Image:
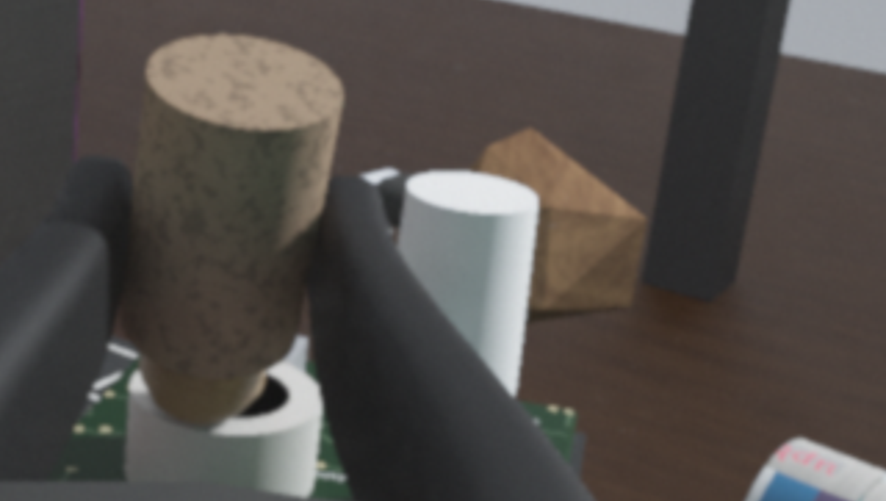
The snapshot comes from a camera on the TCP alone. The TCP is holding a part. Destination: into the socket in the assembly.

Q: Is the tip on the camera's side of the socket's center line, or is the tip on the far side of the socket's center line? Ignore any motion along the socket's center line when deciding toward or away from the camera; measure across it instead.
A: Camera's side

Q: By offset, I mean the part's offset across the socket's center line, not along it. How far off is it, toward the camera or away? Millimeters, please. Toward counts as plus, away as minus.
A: +6.2 mm

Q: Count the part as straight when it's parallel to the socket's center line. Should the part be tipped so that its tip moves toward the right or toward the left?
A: Its tip should move toward the right.

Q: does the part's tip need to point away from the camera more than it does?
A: no

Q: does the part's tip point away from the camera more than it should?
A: yes

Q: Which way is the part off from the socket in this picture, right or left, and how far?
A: Left, 3.5 mm

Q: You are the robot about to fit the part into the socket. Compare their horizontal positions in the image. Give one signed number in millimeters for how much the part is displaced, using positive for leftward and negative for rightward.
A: +3.5 mm

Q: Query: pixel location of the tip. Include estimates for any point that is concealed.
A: [198, 391]

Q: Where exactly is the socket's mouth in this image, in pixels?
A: [226, 390]

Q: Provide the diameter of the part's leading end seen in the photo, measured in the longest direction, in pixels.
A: 98 px

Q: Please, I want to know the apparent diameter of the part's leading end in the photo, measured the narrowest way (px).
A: 62 px

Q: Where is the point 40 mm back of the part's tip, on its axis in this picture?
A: [240, 113]

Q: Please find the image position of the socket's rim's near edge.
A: [224, 417]

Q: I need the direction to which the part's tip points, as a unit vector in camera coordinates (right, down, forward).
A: [-0.14, 0.84, 0.53]

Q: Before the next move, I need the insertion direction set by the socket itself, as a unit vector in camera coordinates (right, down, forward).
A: [-0.08, 0.95, 0.32]

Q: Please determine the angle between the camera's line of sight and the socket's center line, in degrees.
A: 65 degrees

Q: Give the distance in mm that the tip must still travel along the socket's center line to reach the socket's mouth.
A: 2.4 mm

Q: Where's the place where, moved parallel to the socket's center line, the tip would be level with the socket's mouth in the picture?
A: [197, 409]

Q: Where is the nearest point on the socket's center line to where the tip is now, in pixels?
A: [227, 373]
